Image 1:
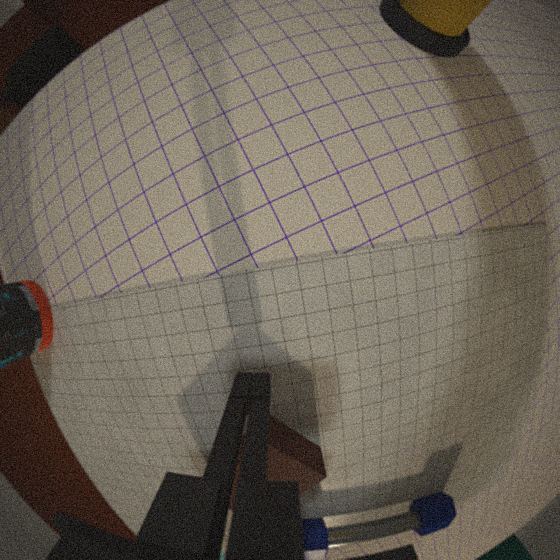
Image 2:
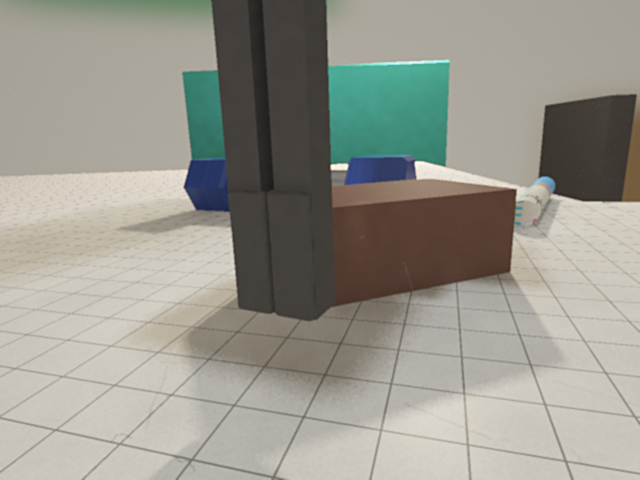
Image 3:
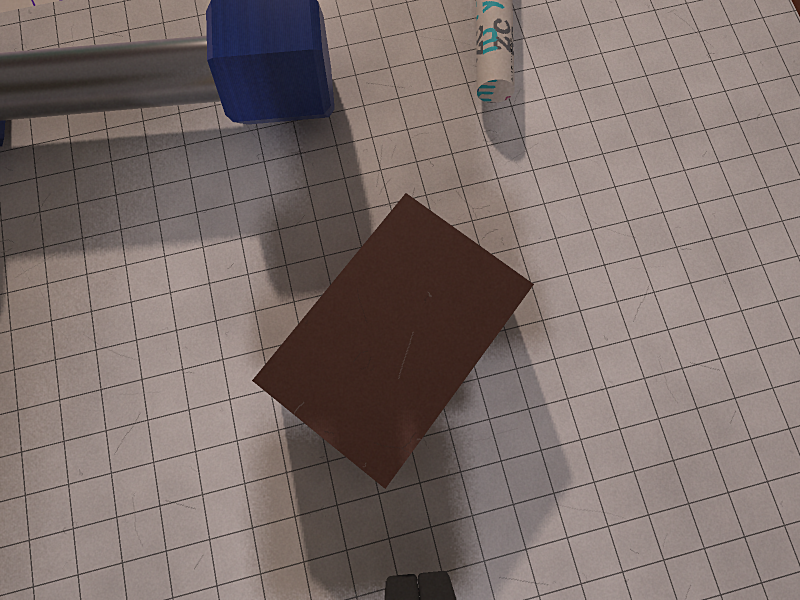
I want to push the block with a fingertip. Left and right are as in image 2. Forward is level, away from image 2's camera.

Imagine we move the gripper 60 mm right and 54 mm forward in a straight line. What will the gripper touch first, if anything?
The block
